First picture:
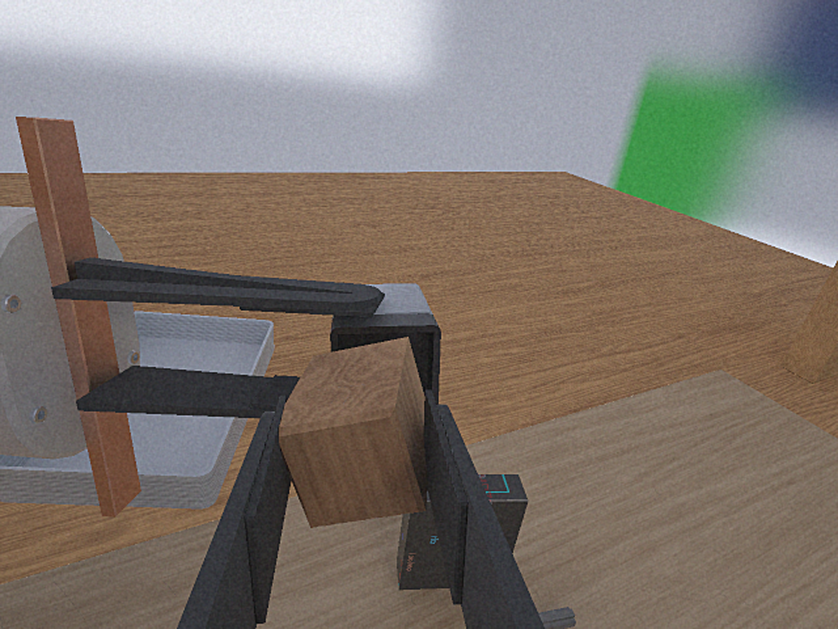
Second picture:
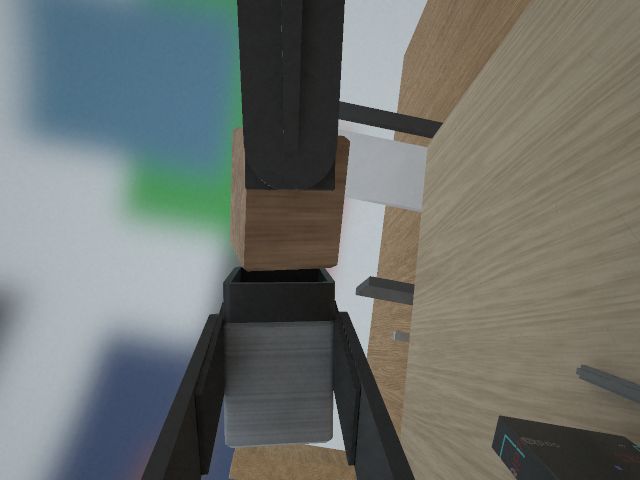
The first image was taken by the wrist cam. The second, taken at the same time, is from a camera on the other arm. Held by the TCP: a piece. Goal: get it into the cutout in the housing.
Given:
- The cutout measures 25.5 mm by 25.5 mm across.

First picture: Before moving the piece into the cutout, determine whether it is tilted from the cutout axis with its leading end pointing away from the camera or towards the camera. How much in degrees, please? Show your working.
Leading end at [374, 387]
30 mm back along its center line: [353, 460]
If it were straight, that would be at [380, 453]
The difference has a component of 4.8 px away from the camera
At about 4.19 px/mm, that's 4.8 / 4.19 = 1.1 mm
Its rear end leans asin(1.1 / 30) = 2° that way, so its leading end points towards the camera
=> towards, 2 deg
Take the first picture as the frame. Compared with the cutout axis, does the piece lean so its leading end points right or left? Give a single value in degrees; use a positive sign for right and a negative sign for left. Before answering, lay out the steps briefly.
Leading end at [374, 387]
30 mm back along its center line: [353, 460]
If it were straight, that would be at [380, 453]
The difference has a component of 27.7 px left
At about 4.93 px/mm, that's 27.7 / 4.93 = 5.6 mm
Its rear end leans asin(5.6 / 30) = 11° that way, so its leading end points right
=> 11
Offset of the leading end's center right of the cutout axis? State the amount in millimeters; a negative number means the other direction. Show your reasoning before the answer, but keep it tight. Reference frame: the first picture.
Leading end at [374, 387], cutout at [386, 377]
Gap along the axis ≈ 5.8 mm
Pushed straight in, it lands at [373, 377]
Its miss has a component of 13.2 px left
Scale that way ≈ 3.69 px/mm
Offset = 13.2 / 3.69 = 3.6 mm
=> -3.6
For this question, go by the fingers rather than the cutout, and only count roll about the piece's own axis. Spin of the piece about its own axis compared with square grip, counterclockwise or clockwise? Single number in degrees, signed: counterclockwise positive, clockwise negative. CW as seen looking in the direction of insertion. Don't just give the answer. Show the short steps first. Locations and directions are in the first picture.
Across its leading end, its midline runs from [333, 394] to [416, 379]
Square in the fingers, that would run from [331, 384] to [417, 389]
So it's rolled about 15° counterclockwise
=> 15
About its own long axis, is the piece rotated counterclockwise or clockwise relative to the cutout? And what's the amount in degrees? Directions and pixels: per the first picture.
counterclockwise, 15 deg
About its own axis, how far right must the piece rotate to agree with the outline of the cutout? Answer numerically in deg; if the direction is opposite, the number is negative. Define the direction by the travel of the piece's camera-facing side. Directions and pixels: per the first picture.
15
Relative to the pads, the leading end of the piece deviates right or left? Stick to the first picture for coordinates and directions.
right
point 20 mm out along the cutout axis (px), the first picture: [391, 413]
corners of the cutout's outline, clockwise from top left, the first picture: [337, 334], [434, 332], [431, 416], [340, 420]
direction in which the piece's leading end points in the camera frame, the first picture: [0.06, -0.36, 0.93]
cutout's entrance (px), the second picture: [279, 273]
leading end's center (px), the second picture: [280, 256]
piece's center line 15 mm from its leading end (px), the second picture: [283, 204]
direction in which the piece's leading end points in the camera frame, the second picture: [-0.09, 0.96, 0.26]
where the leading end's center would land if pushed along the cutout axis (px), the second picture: [280, 276]
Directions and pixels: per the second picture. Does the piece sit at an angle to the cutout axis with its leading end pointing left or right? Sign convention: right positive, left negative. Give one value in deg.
-3
